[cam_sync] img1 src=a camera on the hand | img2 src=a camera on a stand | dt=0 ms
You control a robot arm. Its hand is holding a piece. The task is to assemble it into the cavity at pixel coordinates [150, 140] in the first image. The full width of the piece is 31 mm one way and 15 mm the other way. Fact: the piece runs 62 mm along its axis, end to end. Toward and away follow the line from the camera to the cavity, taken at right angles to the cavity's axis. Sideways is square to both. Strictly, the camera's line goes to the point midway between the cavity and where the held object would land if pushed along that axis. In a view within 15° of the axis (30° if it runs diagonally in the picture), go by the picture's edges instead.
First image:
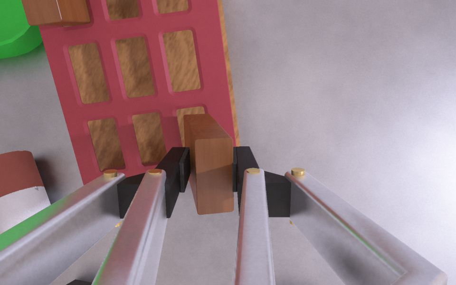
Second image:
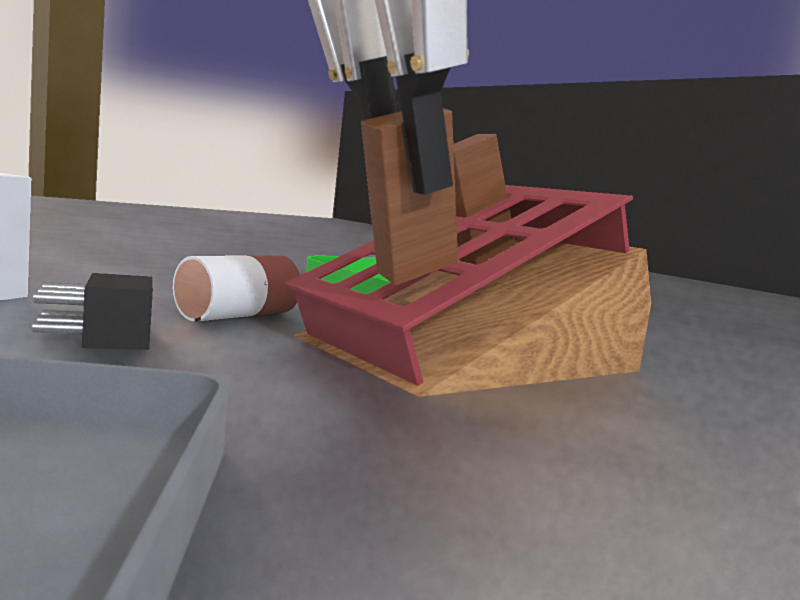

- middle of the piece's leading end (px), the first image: [197, 141]
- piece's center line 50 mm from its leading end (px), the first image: [210, 168]
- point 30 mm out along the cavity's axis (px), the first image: [138, 158]
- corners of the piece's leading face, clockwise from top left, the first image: [183, 114], [210, 113], [211, 166], [185, 168]
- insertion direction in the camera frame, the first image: [-0.02, -0.31, 0.95]
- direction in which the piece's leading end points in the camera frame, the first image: [-0.19, -0.23, 0.95]
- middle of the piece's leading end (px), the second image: [417, 267]
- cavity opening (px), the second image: [385, 274]
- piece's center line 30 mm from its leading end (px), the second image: [412, 198]
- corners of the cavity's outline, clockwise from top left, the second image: [346, 285], [401, 257], [423, 263], [366, 292]
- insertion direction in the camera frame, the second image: [0.23, 0.89, 0.40]
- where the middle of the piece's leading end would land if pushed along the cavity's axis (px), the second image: [422, 287]
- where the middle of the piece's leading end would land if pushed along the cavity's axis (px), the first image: [198, 136]

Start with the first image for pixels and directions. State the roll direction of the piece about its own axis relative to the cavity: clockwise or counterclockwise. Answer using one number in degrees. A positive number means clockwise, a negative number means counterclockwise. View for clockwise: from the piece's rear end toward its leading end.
6.8

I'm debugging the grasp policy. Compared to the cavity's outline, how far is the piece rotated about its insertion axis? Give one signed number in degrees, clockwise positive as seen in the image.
6.8°

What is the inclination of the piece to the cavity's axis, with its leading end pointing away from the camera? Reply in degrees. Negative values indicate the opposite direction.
8.2

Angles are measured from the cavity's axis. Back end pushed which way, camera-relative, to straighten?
Away from the camera.

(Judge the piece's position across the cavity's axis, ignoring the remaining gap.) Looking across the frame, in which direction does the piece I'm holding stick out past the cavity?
To the right.

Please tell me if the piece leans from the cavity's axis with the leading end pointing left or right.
left

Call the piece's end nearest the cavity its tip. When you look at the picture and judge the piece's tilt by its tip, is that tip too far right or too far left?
The tip is too far left.

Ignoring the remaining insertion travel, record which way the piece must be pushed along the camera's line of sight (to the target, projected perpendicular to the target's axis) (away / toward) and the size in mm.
Away, 14 mm

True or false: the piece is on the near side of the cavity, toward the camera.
True

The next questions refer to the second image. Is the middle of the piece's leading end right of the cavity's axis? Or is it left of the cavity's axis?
right

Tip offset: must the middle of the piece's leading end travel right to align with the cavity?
no
